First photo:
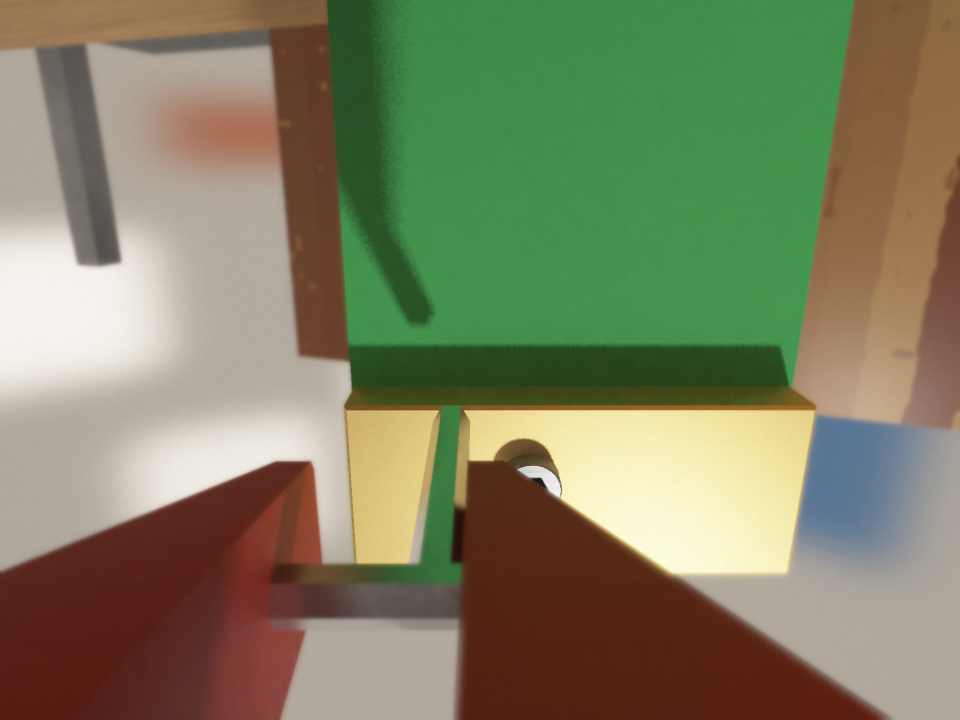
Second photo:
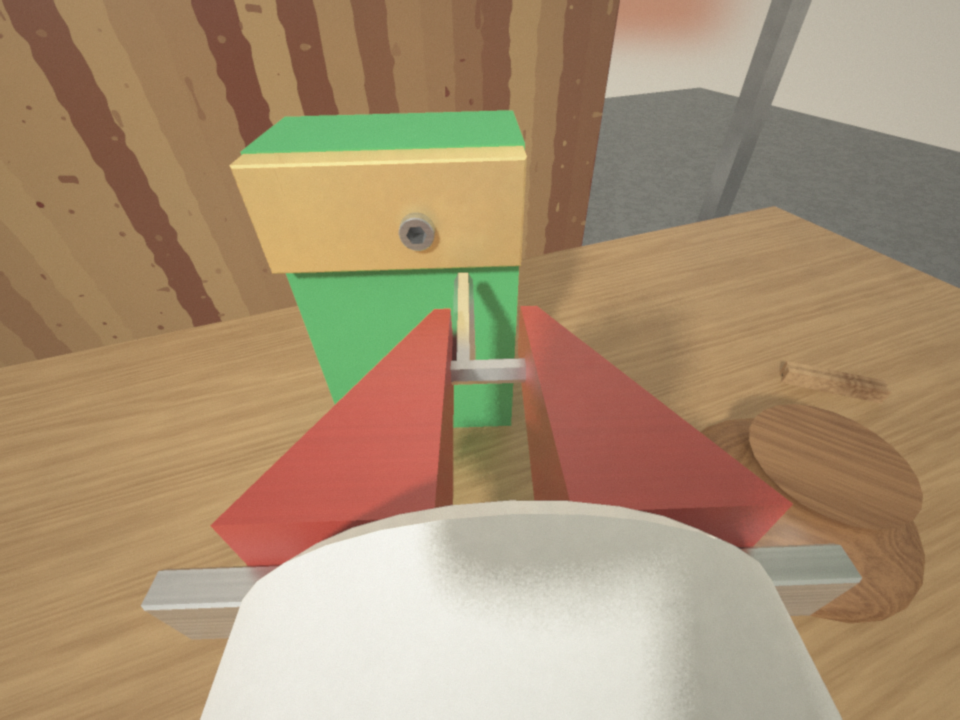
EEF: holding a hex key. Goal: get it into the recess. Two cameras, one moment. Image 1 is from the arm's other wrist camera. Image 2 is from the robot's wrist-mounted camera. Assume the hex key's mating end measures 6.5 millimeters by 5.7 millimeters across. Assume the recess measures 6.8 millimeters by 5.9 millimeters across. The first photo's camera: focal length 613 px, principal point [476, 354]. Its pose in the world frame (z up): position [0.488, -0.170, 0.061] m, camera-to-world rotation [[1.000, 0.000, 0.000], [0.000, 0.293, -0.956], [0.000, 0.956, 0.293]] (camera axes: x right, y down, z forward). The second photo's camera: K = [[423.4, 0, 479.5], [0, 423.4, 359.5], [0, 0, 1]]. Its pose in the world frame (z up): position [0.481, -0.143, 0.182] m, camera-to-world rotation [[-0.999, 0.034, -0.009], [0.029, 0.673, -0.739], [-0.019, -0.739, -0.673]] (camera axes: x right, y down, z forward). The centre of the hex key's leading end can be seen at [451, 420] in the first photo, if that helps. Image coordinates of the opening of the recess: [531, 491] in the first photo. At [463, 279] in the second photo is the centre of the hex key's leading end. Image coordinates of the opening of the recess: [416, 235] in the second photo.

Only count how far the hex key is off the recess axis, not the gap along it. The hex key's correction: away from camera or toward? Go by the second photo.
Toward the camera.

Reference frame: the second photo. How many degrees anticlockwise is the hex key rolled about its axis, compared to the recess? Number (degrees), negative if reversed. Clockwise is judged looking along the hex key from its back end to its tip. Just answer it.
0

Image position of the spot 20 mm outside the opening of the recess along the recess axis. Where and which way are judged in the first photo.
[542, 556]

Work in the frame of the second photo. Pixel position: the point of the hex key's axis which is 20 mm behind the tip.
[463, 313]

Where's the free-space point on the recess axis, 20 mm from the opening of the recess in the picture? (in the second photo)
[410, 266]

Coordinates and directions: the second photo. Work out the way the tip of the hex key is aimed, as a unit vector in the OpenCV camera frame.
[-0.03, -0.67, 0.74]

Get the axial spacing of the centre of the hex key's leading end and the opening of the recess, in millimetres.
2.5

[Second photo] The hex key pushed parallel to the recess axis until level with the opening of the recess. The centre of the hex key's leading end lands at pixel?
[463, 275]

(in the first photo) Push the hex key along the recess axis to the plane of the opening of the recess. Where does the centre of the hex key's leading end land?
[452, 414]

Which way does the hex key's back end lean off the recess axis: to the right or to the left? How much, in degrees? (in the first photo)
0°
